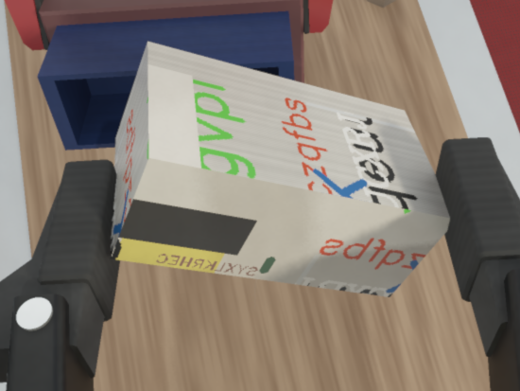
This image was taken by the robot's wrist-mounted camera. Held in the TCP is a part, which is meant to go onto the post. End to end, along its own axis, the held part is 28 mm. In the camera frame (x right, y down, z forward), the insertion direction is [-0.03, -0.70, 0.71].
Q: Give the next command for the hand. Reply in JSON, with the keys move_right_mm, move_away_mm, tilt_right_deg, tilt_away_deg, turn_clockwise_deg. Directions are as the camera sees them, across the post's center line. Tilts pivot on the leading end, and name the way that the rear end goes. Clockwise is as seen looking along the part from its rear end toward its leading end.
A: {"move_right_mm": -17.2, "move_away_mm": 2.2, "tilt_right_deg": -6, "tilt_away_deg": 1, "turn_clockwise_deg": -26}
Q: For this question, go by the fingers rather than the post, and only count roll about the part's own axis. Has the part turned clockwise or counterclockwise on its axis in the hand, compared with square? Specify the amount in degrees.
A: Clockwise, 26 deg
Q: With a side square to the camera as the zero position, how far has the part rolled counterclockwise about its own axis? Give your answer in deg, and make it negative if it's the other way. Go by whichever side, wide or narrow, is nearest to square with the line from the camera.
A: -32
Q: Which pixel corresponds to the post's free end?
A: [173, 108]
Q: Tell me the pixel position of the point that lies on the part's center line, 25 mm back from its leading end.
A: [285, 222]
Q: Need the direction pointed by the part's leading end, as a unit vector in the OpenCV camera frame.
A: [-0.14, -0.69, 0.71]
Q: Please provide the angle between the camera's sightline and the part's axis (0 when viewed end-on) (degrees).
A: 40 deg
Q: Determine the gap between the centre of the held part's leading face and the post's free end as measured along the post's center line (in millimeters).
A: 5.6 mm
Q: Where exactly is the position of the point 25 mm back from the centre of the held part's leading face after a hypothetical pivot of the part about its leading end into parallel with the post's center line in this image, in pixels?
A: [267, 225]
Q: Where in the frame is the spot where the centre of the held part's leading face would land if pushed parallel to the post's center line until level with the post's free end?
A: [262, 103]
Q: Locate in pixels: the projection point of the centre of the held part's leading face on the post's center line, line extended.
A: [170, 127]
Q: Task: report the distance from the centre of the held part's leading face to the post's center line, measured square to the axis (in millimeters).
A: 17.4 mm
